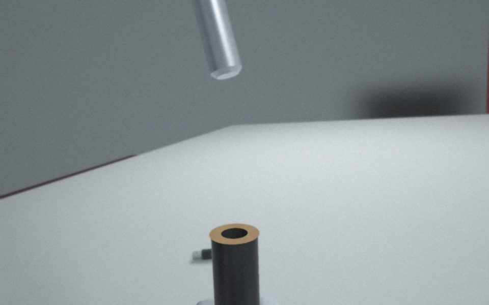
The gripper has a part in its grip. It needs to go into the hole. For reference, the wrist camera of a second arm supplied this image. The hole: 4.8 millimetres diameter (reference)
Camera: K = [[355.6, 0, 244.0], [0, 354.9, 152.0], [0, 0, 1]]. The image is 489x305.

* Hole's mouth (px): (234, 233)
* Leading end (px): (227, 75)
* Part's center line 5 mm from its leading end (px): (217, 36)
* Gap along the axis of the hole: 26.9 mm
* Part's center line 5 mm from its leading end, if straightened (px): (225, 33)
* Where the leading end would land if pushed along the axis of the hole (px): (235, 276)
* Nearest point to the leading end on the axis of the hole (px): (228, 78)

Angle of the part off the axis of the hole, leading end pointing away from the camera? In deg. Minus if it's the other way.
-10.8

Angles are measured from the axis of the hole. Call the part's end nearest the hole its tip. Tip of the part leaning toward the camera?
Yes

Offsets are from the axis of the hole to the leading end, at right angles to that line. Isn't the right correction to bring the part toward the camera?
No
